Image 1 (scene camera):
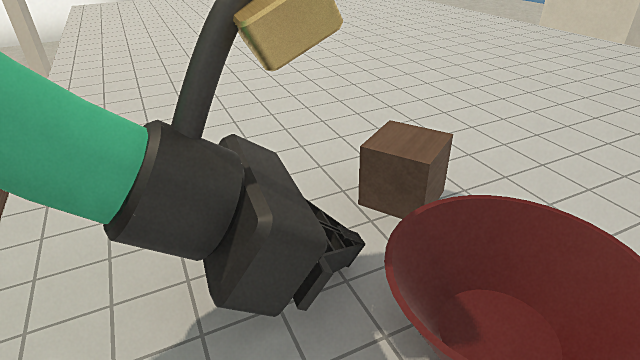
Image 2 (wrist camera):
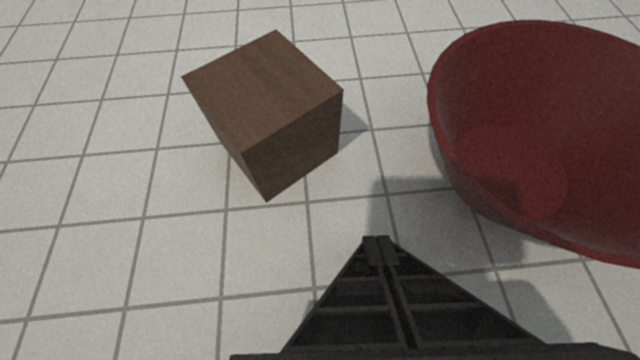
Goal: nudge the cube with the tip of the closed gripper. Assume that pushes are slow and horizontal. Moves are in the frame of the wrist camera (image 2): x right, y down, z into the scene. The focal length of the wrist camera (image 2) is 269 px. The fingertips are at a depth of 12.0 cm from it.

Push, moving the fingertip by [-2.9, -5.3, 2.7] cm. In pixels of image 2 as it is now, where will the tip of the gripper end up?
[311, 140]

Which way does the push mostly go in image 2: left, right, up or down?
up

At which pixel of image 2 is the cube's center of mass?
[270, 120]

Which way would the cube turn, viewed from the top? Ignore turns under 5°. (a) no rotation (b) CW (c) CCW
c
